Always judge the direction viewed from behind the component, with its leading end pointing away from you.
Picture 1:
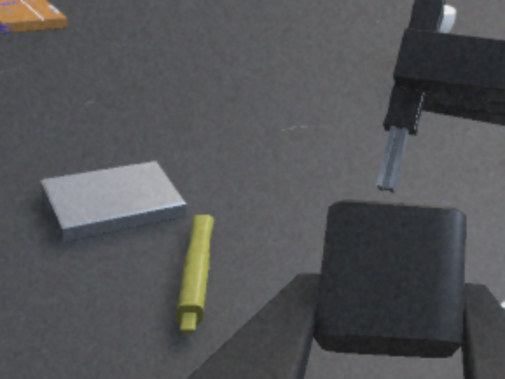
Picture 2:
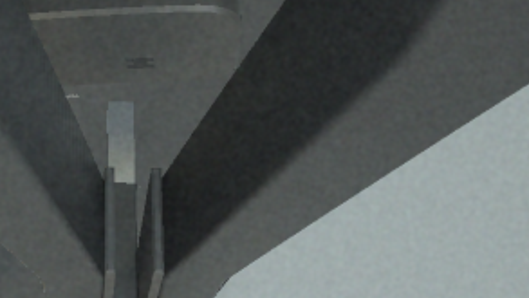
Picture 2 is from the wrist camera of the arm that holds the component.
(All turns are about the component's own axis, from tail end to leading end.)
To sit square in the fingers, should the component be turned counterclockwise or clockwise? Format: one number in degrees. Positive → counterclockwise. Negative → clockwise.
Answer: 0
